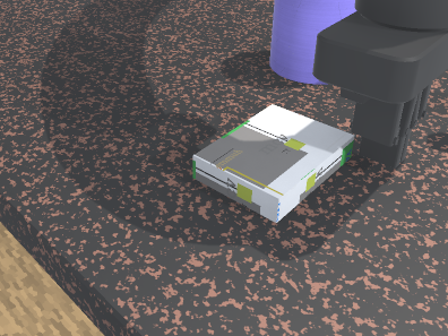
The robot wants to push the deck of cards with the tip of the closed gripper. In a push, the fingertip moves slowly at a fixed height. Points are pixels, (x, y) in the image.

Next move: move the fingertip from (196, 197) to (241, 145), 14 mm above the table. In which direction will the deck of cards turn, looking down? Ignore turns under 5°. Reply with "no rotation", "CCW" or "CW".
CW
